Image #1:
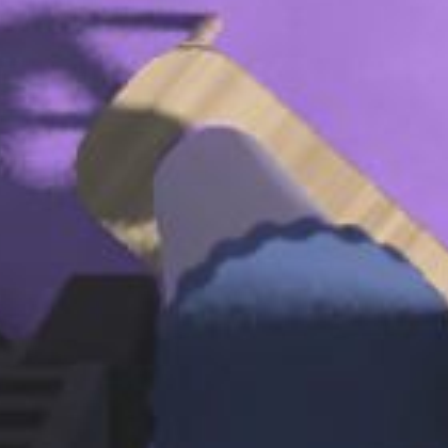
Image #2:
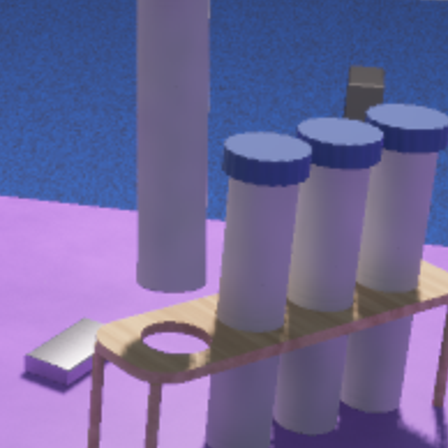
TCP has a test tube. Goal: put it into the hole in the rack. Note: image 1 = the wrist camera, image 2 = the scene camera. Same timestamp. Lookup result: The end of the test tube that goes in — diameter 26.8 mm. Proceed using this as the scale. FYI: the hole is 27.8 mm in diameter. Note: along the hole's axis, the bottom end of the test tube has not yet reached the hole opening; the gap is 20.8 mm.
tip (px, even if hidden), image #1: [219, 192]
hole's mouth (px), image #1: [215, 186]
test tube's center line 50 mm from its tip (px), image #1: [241, 240]
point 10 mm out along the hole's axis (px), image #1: [211, 197]
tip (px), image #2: [171, 285]
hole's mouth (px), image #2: [176, 337]
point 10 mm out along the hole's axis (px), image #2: [178, 314]
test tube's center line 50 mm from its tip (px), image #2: [172, 159]
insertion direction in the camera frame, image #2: [-0.01, 0.93, 0.37]
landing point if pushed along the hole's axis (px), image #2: [167, 332]
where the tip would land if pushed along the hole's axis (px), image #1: [227, 169]

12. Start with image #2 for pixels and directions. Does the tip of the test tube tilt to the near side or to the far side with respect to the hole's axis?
near side

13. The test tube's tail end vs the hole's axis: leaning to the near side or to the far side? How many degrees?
far side, 10.1 degrees

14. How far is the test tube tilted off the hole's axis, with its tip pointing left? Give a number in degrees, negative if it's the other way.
-4.1

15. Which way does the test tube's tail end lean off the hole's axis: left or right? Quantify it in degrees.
left, 4.1 degrees

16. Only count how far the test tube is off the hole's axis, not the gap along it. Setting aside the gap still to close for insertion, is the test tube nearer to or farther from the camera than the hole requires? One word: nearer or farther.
farther

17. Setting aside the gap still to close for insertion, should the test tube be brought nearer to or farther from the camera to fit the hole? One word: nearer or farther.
nearer

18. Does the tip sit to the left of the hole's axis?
yes

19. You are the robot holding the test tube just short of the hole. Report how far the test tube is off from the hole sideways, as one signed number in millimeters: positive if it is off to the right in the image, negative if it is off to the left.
-3.6 mm

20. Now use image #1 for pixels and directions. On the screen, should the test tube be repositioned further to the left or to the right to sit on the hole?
It should be repositioned further to the left.

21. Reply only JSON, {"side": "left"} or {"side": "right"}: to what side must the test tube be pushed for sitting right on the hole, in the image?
{"side": "left"}
